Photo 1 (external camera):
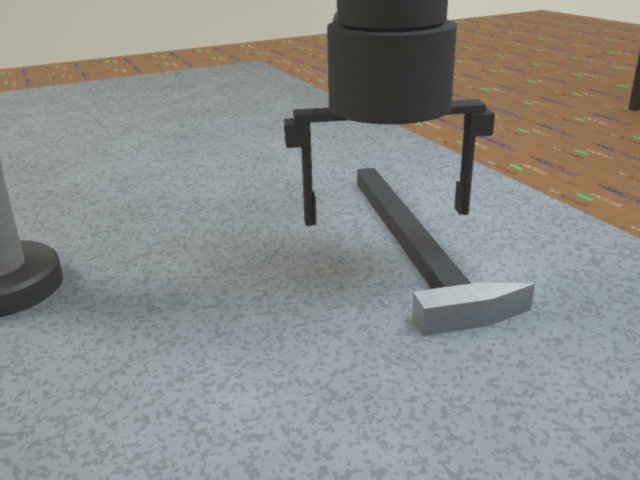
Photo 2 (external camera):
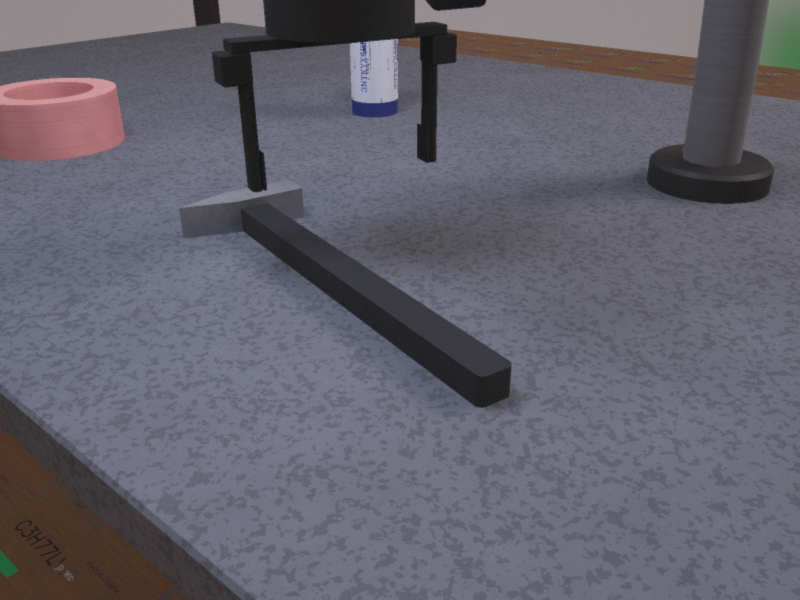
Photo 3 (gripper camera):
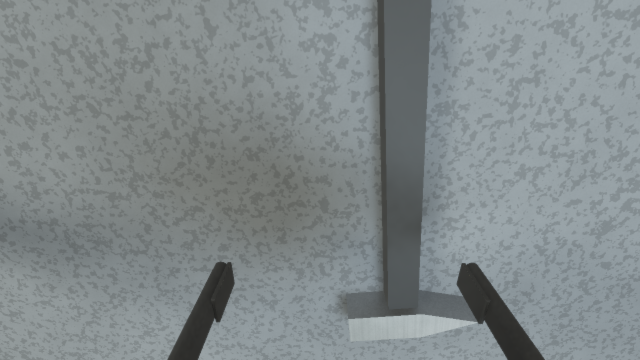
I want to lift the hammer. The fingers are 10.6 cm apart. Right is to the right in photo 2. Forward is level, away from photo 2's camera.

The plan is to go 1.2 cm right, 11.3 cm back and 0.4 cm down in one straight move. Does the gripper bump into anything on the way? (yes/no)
no
